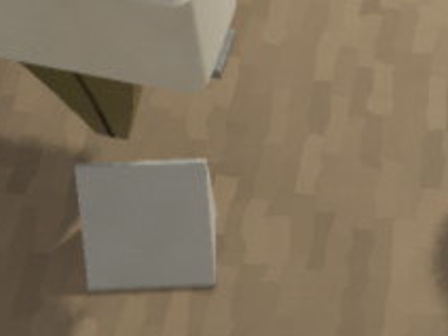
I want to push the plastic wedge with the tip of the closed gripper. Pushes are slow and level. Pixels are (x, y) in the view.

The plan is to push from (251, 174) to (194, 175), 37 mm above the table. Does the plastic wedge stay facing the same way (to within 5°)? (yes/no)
no
